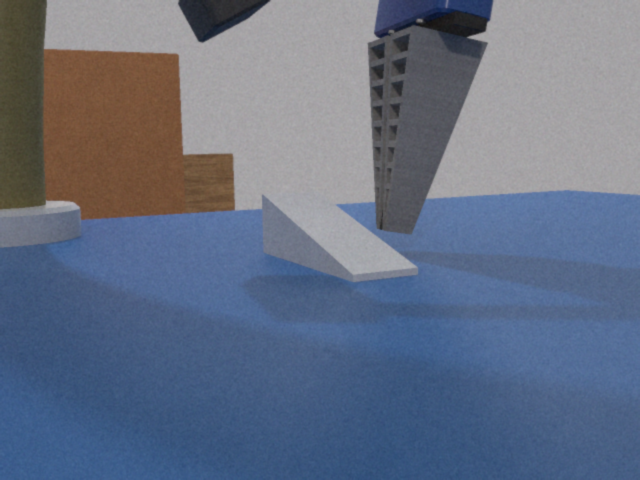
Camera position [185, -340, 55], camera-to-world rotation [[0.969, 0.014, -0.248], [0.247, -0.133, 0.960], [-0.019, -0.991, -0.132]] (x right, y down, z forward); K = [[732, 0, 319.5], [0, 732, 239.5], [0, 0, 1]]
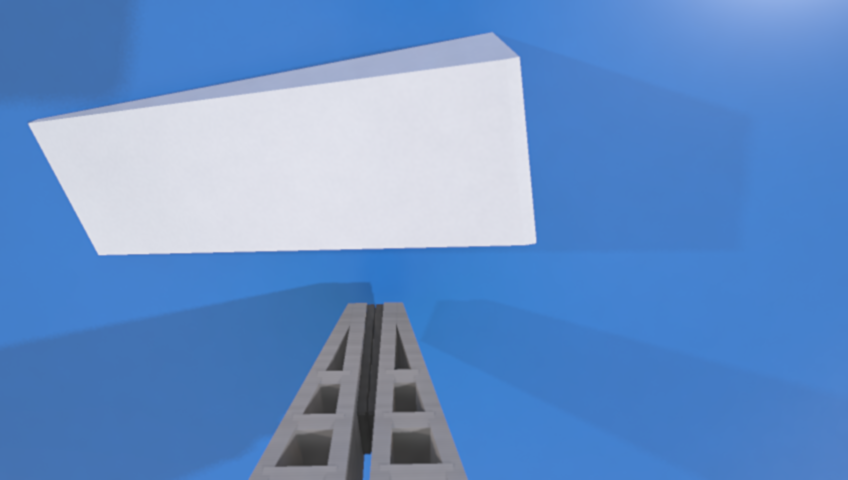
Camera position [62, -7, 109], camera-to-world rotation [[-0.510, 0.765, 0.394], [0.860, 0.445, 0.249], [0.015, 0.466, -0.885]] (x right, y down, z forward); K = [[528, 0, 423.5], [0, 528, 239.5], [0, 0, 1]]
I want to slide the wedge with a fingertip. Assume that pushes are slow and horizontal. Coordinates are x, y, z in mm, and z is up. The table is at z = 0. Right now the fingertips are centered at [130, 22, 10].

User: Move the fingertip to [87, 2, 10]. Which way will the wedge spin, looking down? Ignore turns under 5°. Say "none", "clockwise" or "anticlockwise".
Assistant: anticlockwise

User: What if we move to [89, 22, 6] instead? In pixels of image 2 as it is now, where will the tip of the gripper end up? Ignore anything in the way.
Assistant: [473, 172]

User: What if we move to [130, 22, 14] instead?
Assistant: [376, 335]

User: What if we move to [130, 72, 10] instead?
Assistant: [550, 404]
